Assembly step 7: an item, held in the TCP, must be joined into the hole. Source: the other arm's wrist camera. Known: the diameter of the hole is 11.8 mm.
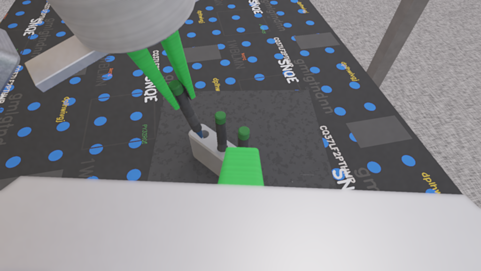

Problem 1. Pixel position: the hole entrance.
(203, 134)
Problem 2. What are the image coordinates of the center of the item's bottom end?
(202, 139)
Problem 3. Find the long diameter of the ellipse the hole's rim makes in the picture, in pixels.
10 px
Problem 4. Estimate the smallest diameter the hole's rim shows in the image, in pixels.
8 px
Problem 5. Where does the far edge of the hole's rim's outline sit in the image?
(203, 130)
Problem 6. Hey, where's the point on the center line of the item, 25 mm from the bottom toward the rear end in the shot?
(196, 128)
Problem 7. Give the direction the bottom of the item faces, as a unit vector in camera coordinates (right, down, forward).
[0.12, 0.49, 0.86]
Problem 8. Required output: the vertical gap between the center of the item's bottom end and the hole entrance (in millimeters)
2.0 mm
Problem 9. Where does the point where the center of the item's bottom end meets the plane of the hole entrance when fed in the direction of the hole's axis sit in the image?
(203, 140)
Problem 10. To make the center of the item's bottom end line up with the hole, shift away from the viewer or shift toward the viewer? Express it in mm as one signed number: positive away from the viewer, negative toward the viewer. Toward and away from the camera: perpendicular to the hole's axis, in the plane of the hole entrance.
9.2
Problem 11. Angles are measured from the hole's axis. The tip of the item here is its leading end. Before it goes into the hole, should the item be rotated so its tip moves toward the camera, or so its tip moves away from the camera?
It should be rotated so its tip moves toward the camera.
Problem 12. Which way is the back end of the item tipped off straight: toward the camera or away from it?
The back end is tipped toward the camera.
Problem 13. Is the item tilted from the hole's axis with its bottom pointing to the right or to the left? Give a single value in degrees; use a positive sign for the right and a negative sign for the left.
9
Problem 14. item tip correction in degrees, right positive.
-9
